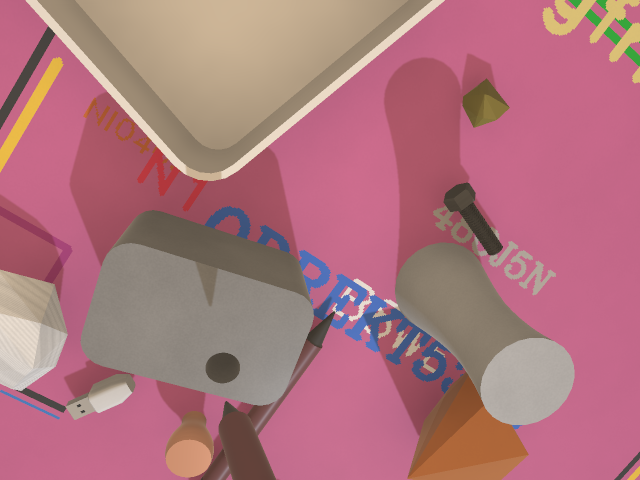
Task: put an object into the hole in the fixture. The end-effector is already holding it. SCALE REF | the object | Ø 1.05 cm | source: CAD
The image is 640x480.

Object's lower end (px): [226, 402]
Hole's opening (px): [222, 368]
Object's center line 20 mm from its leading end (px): [236, 430]
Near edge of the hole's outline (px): [223, 352]
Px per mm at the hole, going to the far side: 2.3
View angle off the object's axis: 27 deg
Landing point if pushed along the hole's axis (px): [228, 365]
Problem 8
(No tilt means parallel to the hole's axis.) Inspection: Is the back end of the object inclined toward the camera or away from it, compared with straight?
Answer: The back end is inclined 8° toward the camera.
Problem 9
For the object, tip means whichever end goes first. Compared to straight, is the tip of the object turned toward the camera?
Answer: No
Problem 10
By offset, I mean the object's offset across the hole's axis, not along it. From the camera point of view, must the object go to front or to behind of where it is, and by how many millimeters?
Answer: To behind, 1.4 mm
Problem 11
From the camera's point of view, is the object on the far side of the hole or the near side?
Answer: The near side
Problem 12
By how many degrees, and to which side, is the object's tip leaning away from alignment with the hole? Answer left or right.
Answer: 10 degrees, left
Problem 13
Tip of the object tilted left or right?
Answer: Left
